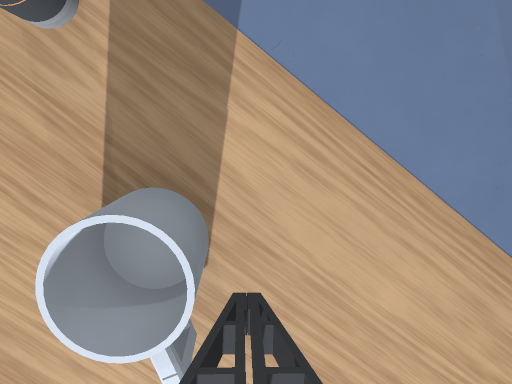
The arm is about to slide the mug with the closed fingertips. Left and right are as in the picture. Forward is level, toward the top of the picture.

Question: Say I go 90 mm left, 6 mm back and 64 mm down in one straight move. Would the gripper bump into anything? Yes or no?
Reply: Yes
